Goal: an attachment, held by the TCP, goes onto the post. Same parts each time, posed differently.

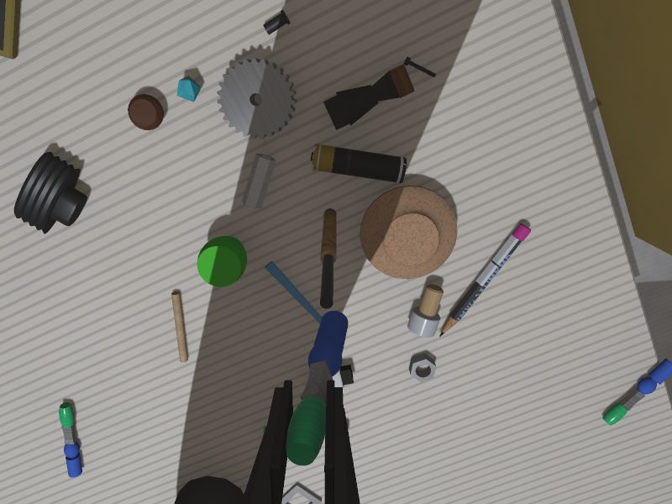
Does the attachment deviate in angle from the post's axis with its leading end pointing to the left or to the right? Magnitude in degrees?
right, 7.4°

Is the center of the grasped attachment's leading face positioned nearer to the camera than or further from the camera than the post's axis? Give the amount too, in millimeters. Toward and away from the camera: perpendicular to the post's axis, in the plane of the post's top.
nearer, 0.7 mm

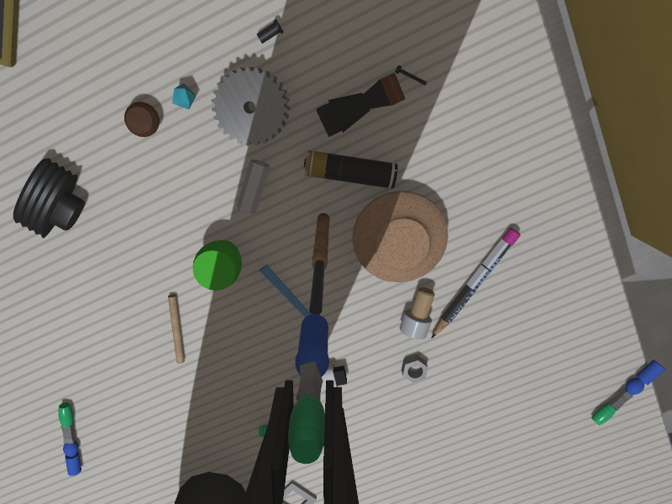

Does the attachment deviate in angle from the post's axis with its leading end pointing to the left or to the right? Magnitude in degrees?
left, 0.3°

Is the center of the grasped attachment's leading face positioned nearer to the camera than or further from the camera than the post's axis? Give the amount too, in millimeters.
nearer, 5.1 mm

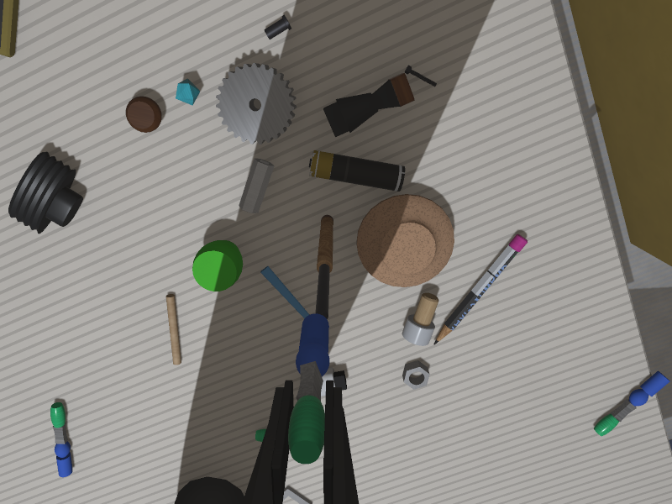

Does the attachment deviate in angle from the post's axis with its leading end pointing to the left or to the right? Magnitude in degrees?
0.0°

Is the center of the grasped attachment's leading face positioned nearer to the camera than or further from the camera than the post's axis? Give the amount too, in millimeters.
nearer, 4.1 mm

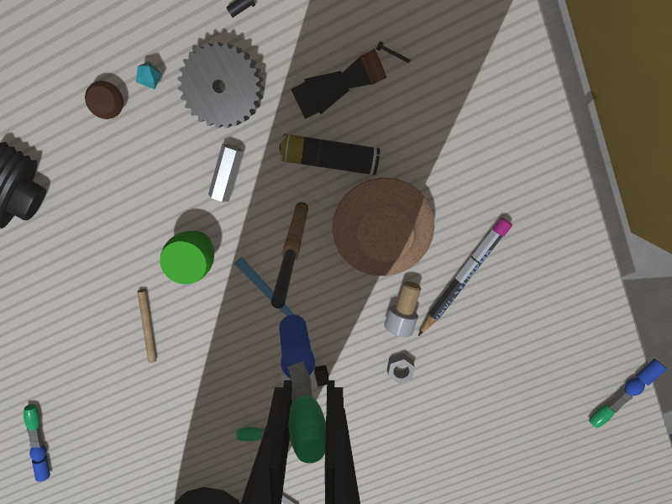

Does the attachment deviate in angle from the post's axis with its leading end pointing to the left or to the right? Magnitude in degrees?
left, 8.5°

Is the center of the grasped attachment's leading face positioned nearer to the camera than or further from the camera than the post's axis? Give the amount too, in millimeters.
further, 7.2 mm

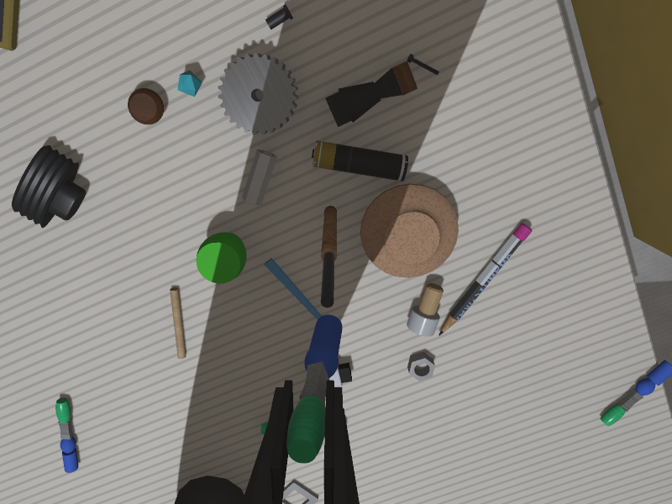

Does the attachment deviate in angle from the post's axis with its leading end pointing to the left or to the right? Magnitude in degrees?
right, 5.2°

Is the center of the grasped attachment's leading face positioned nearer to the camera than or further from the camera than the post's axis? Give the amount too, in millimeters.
further, 2.7 mm

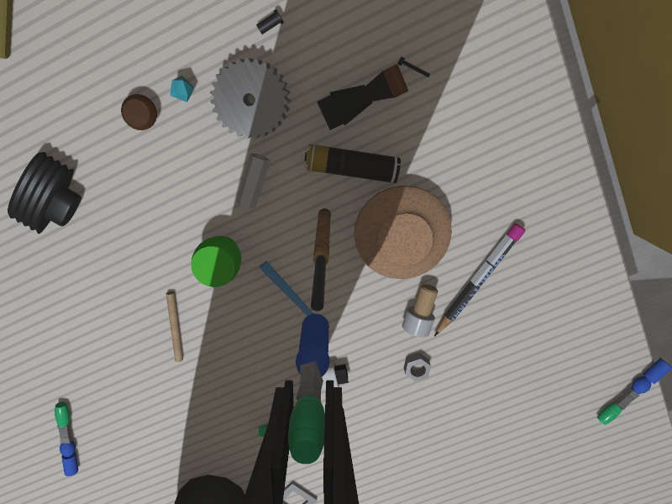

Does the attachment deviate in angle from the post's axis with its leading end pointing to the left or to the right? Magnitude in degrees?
0.0°

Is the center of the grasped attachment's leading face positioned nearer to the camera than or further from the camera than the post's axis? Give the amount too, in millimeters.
0.0 mm

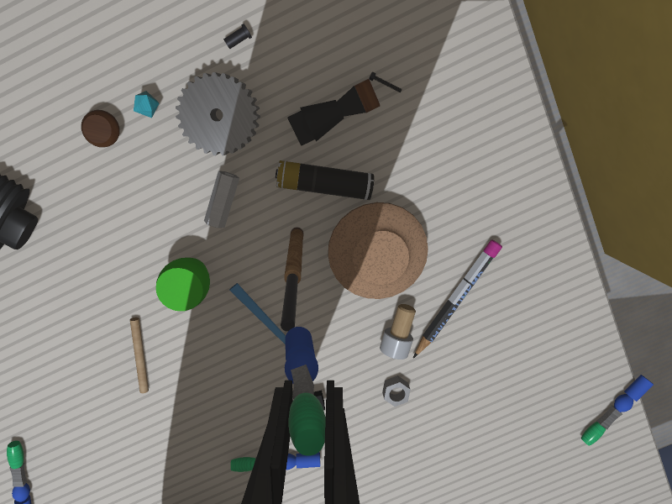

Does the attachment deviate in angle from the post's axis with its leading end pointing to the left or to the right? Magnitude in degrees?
left, 3.4°

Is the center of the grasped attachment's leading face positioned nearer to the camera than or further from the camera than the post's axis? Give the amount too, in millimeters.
further, 4.5 mm

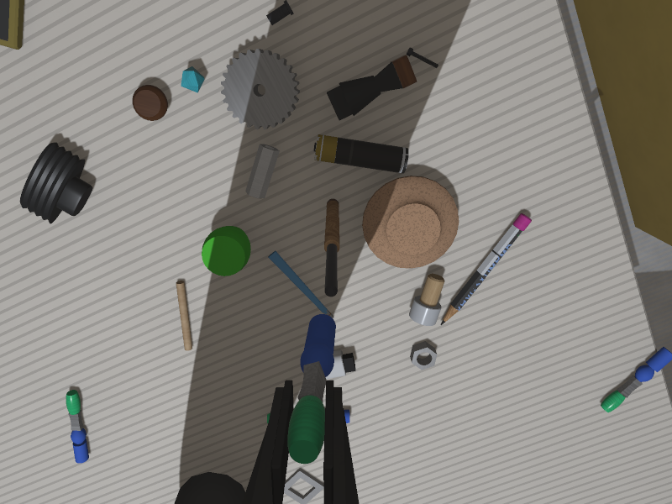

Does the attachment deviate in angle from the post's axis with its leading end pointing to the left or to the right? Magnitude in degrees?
right, 2.7°

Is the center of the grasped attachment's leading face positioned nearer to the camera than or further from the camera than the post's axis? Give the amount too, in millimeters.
further, 4.1 mm
